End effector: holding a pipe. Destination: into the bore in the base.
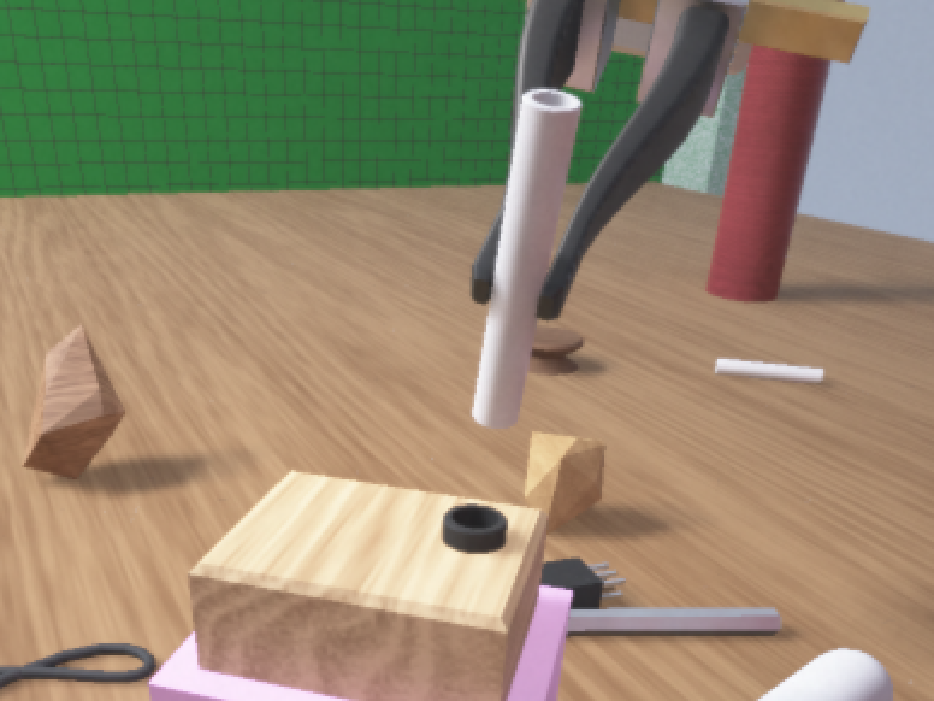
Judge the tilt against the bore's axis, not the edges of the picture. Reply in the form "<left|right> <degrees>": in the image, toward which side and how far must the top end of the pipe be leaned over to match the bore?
left 4

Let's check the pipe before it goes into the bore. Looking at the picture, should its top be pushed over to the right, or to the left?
Left

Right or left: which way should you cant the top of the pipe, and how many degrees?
Left, 4 degrees

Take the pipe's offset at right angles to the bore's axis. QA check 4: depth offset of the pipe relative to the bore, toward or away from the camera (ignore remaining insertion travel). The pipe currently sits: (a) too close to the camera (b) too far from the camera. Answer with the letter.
b

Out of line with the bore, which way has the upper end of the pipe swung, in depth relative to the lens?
Toward the lens

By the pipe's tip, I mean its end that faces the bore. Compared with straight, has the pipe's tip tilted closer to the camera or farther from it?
Farther from the camera.

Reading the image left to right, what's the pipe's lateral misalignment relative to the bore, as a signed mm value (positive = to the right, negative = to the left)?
+2.3 mm

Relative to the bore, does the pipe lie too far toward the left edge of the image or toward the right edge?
It lies too far toward the right edge.

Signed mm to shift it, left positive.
2.3 mm
